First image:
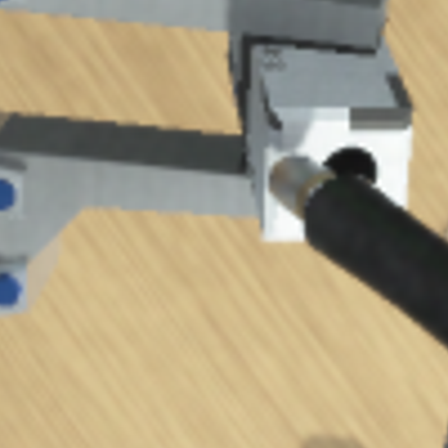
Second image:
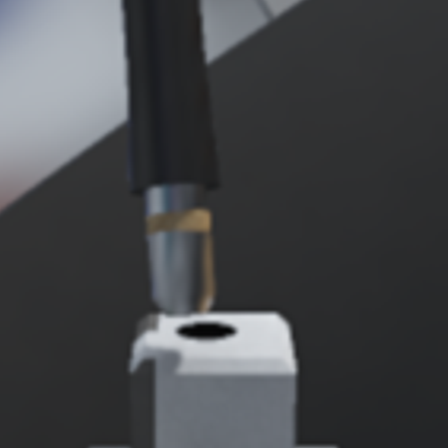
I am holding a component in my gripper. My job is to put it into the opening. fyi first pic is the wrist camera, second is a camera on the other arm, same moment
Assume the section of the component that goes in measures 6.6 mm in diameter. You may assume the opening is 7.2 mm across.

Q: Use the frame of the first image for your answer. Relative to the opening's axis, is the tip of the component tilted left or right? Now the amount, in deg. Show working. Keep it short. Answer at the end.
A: Tip at [285, 173]
30 mm back along its center line: [418, 271]
If it were straight, that would be at [317, 303]
The difference has a component of 105.9 px right
At about 9.82 px/mm, that's 105.9 / 9.82 = 10.8 mm
Its rear end leans asin(10.8 / 30) = 21° that way, so its tip points left
So: left, 21°

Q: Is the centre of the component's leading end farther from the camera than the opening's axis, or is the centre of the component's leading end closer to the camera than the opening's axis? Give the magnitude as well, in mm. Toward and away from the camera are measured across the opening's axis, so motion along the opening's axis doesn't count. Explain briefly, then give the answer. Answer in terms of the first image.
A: The first image: tip at [285, 173], opening at [349, 173]
The second image: tip at [185, 316], opening at [206, 330]
Let g be the gap along the axis, d the offset away from the first image's camera, and s the offset to the right in the first image
s ≈ -7.3 mm
In the first image it looks -2.2 mm out along the axis: 0.46 g + 0.89 d + 0.03 s = -2.2
In the second image it looks 1.5 mm out along the axis: 0.94 g + 0.1 d + 0.31 s = 1.5
Solving: g = 4.5 mm, d = -4.5 mm
So: closer, 4.5 mm
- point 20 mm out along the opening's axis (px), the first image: [374, 253]
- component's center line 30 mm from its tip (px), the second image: [164, 41]
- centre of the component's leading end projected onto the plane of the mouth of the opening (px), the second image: [186, 356]
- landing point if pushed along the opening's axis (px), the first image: [281, 157]

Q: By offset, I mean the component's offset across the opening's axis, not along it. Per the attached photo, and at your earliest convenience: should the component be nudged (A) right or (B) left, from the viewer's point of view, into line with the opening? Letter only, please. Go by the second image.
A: A
